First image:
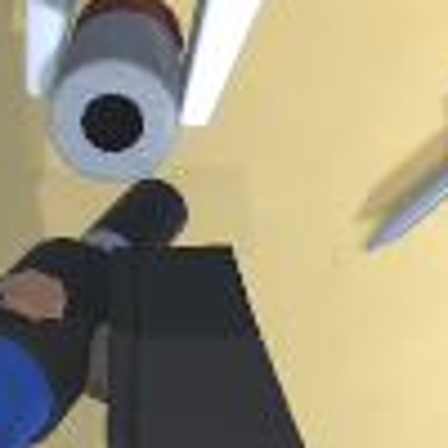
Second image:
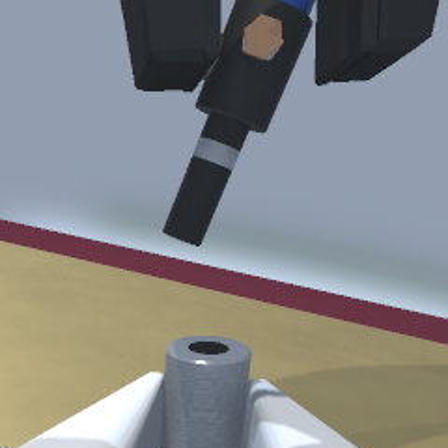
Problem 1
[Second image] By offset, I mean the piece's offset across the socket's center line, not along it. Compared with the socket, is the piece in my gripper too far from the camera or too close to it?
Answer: It's too far from the camera.
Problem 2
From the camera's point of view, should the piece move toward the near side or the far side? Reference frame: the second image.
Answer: Toward the near side.
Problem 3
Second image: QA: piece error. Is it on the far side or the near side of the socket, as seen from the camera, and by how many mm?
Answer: Far side, 1 mm
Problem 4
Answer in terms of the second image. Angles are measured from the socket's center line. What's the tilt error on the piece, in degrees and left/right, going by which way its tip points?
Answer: 20° left
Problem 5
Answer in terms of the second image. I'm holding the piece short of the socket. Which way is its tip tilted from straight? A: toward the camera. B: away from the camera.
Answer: A
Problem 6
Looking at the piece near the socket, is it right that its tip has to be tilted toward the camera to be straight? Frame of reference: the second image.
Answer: No
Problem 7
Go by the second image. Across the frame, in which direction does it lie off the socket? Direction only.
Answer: left
